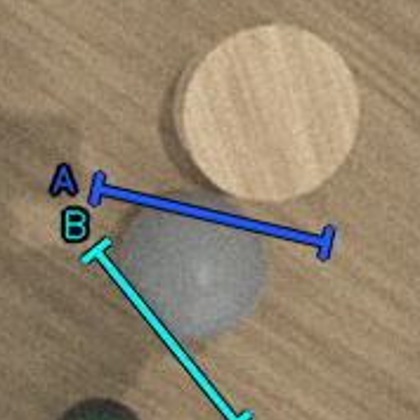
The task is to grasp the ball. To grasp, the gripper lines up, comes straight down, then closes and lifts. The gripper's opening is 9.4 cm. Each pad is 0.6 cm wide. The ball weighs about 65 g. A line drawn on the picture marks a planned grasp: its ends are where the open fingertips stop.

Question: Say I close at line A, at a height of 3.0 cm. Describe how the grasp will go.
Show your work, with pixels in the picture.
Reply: Open fingertips: (97, 188) and (326, 243)
Way in: clear.
The fingers overlap it by 2.2 cm from their tips.
They only catch its edge, so the first finger pushes it aside.
Answer: A finger catches its edge, and pushes it aside.
